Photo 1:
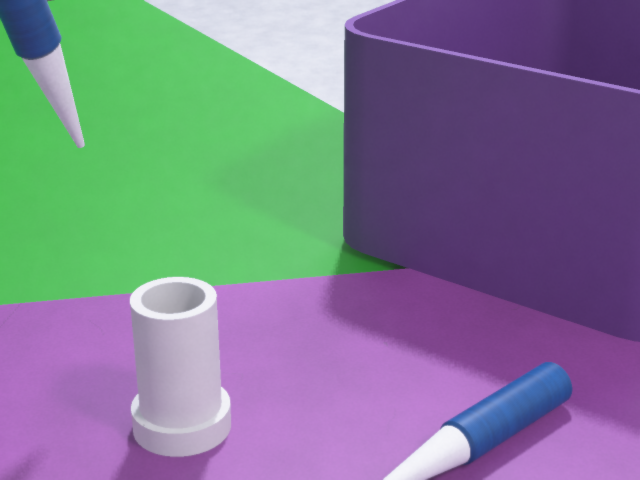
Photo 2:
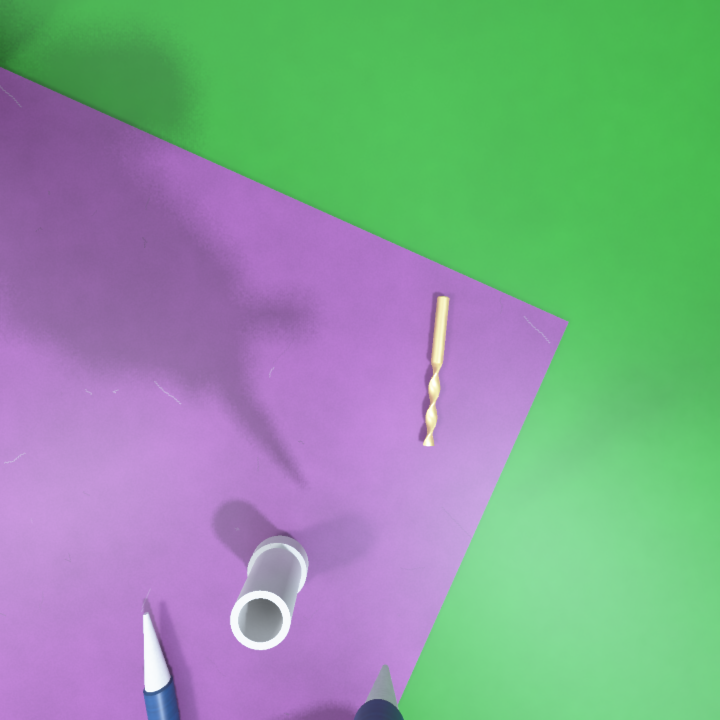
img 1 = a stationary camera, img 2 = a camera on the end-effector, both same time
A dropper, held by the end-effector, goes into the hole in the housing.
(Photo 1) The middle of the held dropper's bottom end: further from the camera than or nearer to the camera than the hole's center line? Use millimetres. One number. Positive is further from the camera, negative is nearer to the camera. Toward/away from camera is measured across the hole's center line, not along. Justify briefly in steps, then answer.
Photo 1: tip at (81, 145), hole at (173, 297)
Photo 2: tip at (385, 668), hole at (260, 620)
Let g be the gap along the axis, d the offset away from photo 1's camera, and s the offset to the right in photo 1
s ≈ -18.4 mm
In photo 1 it looks 38.6 mm out along the axis: 0.87 g + 0.49 d + 0.02 s = 38.6
In photo 2 it looks 36.2 mm across the axis (right is positive): 1.0 d - 0.08 s = 36.2
Solving: g = 25.2 mm, d = 34.7 mm
Answer: +34.7
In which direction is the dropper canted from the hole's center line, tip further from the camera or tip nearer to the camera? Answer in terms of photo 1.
further
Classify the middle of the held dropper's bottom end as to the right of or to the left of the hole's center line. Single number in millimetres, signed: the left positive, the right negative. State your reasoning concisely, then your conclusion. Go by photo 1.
Tip at (81, 145), hole at (173, 297)
Gap along the axis ≈ 25.2 mm
Pushed straight in, it lands at (90, 237)
Its miss has a component of 77.0 px to the left
Scale that way ≈ 4.19 px/mm
Offset = 77.0 / 4.19 = 18.4 mm
Answer: +18.4
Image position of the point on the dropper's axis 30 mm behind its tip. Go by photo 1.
(37, 42)
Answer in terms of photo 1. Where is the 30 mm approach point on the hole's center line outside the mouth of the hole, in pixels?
(165, 177)
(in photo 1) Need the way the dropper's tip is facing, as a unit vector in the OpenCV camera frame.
[0.19, 0.72, 0.66]
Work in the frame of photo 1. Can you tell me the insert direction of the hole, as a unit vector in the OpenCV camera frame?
[0.01, 0.89, 0.45]
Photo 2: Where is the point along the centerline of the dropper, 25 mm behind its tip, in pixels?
(380, 718)
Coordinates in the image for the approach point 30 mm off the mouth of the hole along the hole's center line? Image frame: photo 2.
(234, 696)
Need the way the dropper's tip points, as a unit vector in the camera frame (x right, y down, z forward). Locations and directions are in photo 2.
[0.10, 0.29, 0.95]
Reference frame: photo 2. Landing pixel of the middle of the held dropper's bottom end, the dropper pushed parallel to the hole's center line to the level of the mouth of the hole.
(379, 610)
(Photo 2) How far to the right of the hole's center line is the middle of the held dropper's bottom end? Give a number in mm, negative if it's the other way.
+38.6
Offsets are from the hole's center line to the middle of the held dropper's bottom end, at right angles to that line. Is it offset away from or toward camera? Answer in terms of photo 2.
Toward
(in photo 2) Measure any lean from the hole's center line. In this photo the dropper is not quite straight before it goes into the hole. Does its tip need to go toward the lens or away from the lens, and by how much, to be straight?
Toward the lens, 17°
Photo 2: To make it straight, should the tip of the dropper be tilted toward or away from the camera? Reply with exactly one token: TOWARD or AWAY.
TOWARD
